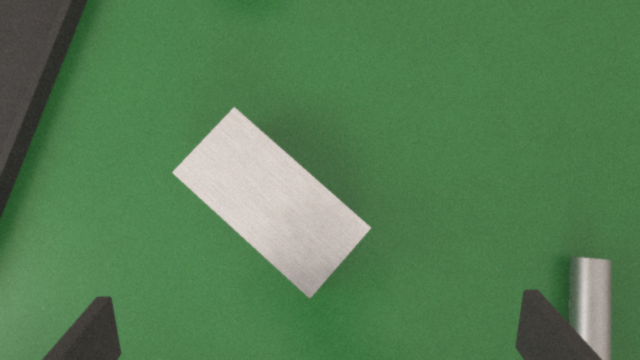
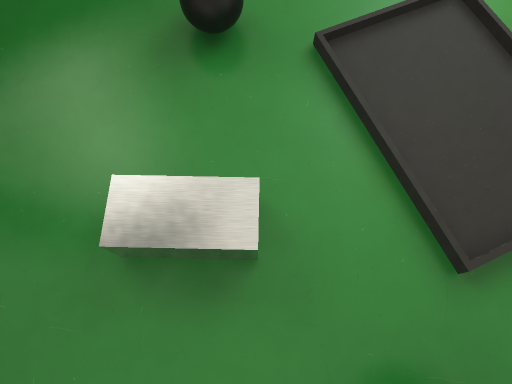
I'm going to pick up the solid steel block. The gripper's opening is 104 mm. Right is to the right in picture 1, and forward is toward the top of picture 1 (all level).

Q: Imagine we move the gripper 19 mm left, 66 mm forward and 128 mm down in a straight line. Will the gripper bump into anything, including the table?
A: Yes
